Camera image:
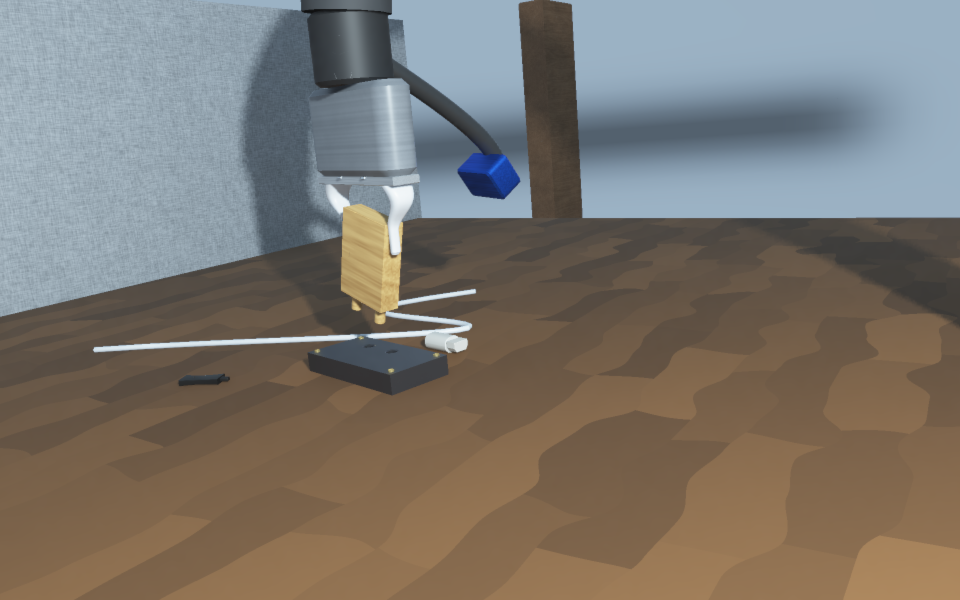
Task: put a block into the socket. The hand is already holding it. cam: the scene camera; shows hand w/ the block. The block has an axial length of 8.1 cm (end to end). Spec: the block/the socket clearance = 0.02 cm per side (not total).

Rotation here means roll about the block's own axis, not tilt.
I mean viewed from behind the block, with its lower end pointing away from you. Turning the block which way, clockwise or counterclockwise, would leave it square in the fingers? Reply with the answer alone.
Clockwise
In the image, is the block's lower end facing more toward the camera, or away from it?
Away
